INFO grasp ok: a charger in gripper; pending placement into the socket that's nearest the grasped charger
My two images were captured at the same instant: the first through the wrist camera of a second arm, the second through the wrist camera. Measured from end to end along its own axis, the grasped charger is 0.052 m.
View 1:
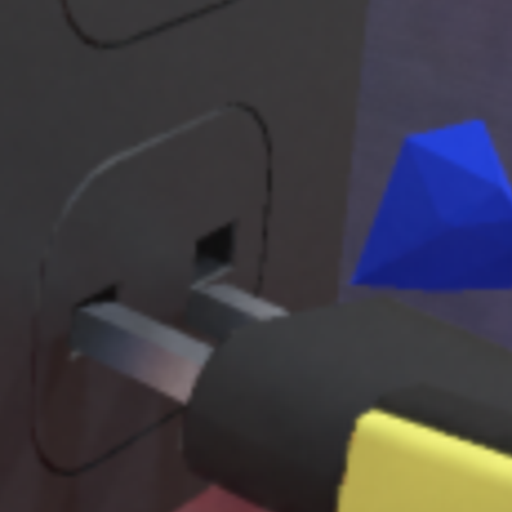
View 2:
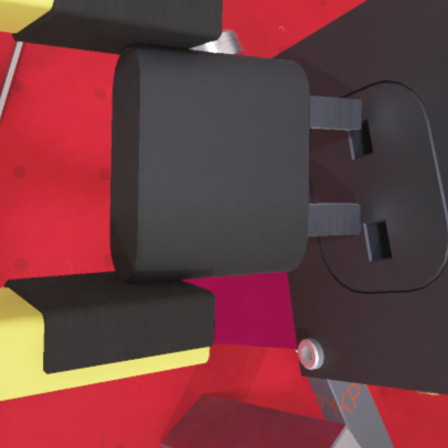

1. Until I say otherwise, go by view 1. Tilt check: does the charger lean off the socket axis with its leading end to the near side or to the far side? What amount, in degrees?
Near side, 2 degrees
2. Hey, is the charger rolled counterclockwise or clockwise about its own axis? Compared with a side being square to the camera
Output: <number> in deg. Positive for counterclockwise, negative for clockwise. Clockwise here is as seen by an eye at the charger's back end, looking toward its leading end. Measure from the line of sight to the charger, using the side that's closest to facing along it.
18
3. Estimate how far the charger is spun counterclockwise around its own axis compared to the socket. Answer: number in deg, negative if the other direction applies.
-14
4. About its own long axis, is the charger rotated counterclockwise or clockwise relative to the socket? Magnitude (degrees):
Clockwise, 14 degrees
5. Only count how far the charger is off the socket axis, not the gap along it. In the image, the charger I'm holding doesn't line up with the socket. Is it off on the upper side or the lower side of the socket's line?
lower
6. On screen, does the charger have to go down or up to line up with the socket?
Up
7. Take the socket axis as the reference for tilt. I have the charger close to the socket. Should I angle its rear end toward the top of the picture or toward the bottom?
Top
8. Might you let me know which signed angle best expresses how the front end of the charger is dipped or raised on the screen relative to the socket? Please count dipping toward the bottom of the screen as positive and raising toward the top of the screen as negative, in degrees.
-4°
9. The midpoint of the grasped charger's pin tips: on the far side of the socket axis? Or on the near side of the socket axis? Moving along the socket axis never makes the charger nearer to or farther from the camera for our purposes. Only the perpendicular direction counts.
Near side
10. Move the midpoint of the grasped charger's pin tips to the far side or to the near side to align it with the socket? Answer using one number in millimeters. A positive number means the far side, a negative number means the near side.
4
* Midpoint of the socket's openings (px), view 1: [157, 285]
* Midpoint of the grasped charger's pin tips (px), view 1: [145, 311]
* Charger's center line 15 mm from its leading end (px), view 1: [267, 367]
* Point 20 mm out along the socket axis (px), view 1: [322, 344]
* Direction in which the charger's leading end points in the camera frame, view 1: [-0.80, -0.31, 0.52]
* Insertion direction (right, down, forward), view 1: [-0.81, -0.23, 0.54]
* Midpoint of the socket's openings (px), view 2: [368, 188]
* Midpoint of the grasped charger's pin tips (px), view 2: [355, 166]
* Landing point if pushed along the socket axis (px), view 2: [362, 166]
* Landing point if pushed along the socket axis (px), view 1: [130, 305]
